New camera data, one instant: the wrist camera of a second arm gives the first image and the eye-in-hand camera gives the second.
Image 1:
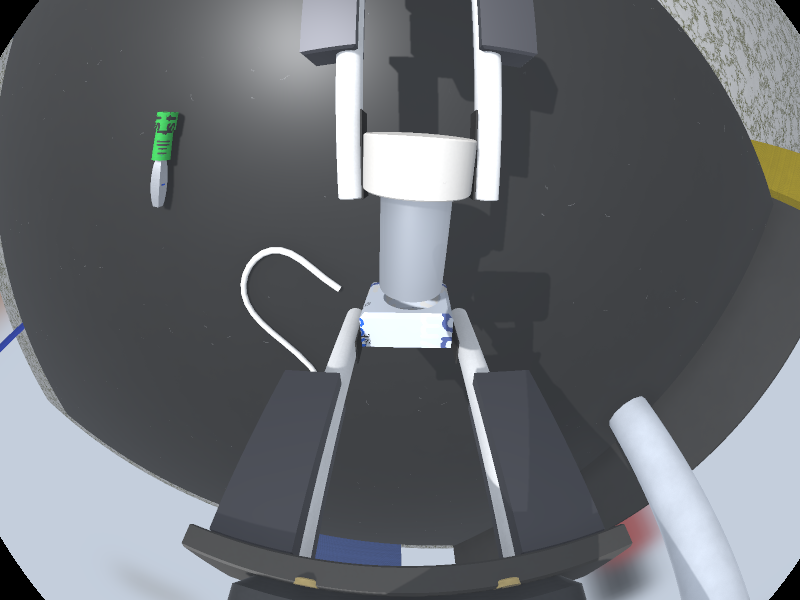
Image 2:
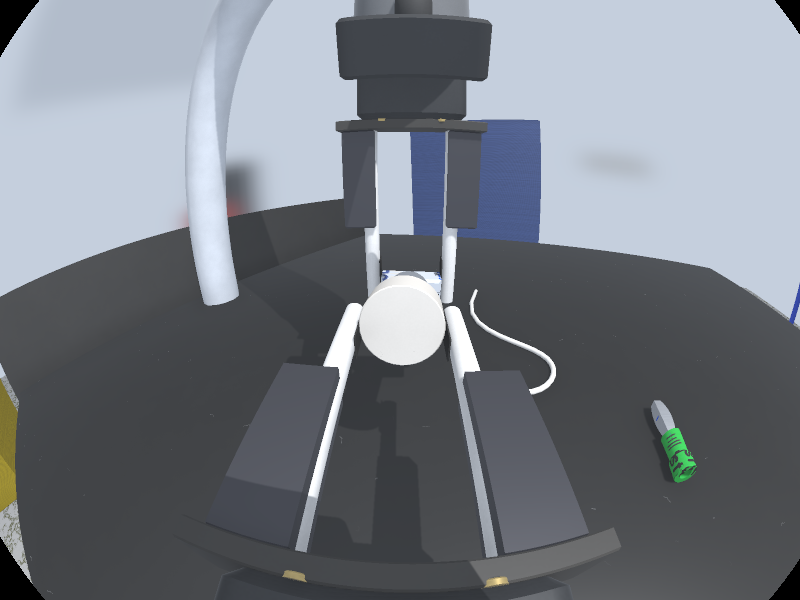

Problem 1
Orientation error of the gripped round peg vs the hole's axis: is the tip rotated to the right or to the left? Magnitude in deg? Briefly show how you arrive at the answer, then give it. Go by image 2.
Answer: Tip at (408,291)
50 mm back along its center line: (402,321)
If it were straight, that would be at (408,334)
The difference has a component of 5.9 px to the left
At about 2.23 px/mm, that's 5.9 / 2.23 = 2.6 mm
Its tail end leans asin(2.6 / 50) = 3° that way, so its tip points to the right
Answer: 3° right

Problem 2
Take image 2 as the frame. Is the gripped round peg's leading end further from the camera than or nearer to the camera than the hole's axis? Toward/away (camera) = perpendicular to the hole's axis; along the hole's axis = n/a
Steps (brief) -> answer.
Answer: Image 2: tip at (408,291), hole at (407,304)
Image 1: tip at (410,284), hole at (412,296)
Let g be the gap along the axis, d the offset away from image 2's camera, and s the offset to the right in image 2
s ≈ 0.8 mm
In image 2 it looks -8.2 mm out along the axis: 0.44 g + 0.9 d = -8.2
In image 1 it looks 4.7 mm out along the axis: 0.9 g + 0.43 d - 0.01 s = 4.7
Solving: g = 12.5 mm, d = -15.2 mm
Answer: Nearer

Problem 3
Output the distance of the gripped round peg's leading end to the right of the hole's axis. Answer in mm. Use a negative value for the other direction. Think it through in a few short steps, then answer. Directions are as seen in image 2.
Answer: Tip at (408,291), hole at (407,304)
Gap along the axis ≈ 12.5 mm
Pushed straight in, it lands at (408,283)
Its miss has a component of 1.3 px to the right
Scale that way ≈ 1.53 px/mm
Offset = 1.3 / 1.53 = 0.8 mm
Answer: 0.8

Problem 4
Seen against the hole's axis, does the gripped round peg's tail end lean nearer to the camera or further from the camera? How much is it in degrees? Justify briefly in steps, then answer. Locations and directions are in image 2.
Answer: If it were straight, the gripped round peg would be seen about 23° from end-on
It's seen about 16° from end-on
Its tail end leans 23 - 16 = 7° nearer to the camera, so its tip points further from the camera
Answer: 7° nearer
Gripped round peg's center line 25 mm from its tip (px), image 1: (414,225)
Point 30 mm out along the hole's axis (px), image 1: (412,233)
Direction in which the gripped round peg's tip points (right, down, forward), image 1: [-0.05, 0.83, 0.55]
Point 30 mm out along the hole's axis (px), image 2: (407,327)
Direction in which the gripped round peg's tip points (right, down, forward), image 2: [0.06, -0.28, 0.96]
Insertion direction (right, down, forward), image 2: [0.00, -0.41, 0.91]
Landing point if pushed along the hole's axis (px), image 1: (410,312)

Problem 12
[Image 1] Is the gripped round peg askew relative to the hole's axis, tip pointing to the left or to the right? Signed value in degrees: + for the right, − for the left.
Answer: -3

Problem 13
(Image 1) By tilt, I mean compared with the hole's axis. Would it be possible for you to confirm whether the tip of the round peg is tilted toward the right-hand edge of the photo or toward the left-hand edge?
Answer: It is tilted toward the left-hand edge.
